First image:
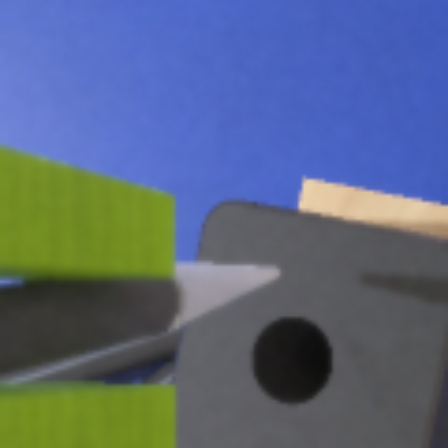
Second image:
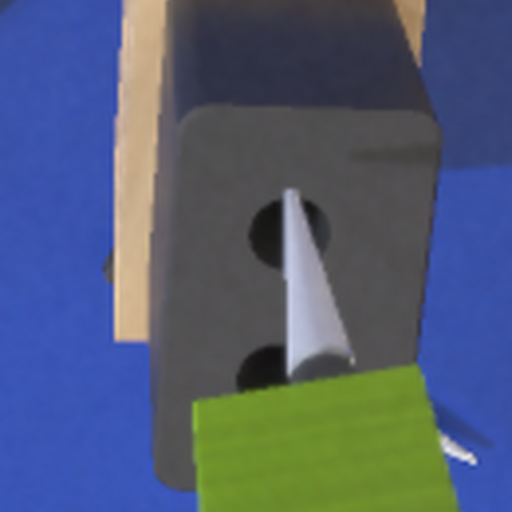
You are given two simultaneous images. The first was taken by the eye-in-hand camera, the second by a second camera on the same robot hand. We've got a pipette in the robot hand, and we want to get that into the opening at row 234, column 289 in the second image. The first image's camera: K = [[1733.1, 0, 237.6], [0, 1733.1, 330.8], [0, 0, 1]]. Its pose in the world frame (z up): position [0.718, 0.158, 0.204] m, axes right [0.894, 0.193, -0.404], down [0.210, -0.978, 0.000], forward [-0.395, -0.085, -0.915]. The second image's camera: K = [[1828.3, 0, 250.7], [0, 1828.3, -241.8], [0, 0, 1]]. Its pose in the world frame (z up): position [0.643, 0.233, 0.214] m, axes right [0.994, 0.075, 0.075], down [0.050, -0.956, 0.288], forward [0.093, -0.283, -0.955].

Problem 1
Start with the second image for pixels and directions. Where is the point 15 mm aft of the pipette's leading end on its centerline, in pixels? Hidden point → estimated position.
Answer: (310, 307)
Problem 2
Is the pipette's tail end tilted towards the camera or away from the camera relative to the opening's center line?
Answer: Away
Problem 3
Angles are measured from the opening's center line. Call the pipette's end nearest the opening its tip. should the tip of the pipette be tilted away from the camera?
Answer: yes
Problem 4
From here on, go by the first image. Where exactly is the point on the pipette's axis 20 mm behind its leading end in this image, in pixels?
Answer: (167, 295)
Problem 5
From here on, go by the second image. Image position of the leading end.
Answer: (290, 193)
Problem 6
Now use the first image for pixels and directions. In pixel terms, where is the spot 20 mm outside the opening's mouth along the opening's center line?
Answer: (191, 364)
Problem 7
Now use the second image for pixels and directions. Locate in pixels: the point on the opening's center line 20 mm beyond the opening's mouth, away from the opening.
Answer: (313, 366)
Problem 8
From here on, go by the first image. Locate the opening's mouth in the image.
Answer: (291, 360)
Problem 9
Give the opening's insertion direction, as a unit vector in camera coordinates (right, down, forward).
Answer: [0.40, 0.00, 0.91]
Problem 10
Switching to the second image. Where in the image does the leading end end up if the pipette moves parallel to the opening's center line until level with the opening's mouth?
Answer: (285, 162)
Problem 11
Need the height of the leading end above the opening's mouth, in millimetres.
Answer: 5.3
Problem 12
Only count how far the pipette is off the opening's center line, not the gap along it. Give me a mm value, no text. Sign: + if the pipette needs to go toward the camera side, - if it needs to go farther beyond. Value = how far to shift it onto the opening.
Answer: -7.3
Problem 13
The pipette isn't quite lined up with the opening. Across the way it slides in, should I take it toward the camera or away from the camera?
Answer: away
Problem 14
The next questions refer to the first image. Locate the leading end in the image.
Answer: (273, 273)
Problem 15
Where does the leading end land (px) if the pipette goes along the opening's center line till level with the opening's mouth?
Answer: (297, 274)
